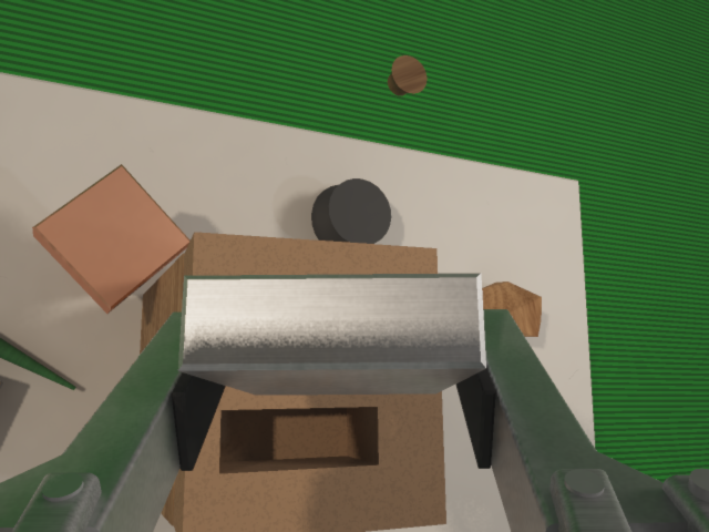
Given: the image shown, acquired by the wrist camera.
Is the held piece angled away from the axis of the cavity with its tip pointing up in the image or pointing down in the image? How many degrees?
Down, 2°

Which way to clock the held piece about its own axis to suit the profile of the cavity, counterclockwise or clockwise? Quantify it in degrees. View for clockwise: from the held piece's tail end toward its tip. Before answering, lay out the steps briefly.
Across its tip, its midline runs from [261, 366] to [431, 365]
Matched to the cavity, that would run from [261, 368] to [431, 364]
So it's rolled about 1° clockwise
So: Counterclockwise, 1°

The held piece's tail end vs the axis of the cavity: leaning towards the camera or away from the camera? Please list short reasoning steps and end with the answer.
Tip at [346, 366]
50 mm back along its center line: [338, 341]
If it were straight, that would be at [426, 357]
The difference has a component of 83.0 px towards the camera
At about 4.76 px/mm, that's 83.0 / 4.76 = 17.4 mm
Its tail end leans asin(17.4 / 50) = 20° that way, so its tip points away from the camera
So: Towards

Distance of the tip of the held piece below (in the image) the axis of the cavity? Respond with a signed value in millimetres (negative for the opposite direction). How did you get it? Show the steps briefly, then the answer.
Tip at [346, 366], cavity at [302, 438]
Gap along the axis ≈ 36.9 mm
Pushed straight in, it lands at [309, 370]
Its miss has a component of 68.9 px up in the image
Scale that way ≈ 3.23 px/mm
Offset = 68.9 / 3.23 = 21.3 mm
So: -21.3
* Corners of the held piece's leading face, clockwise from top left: [261, 342], [430, 340], [432, 390], [260, 391]
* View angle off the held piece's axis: 6°
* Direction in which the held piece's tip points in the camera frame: [0.01, 0.25, 0.97]
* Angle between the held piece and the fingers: 34°
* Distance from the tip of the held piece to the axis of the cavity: 21.3 mm
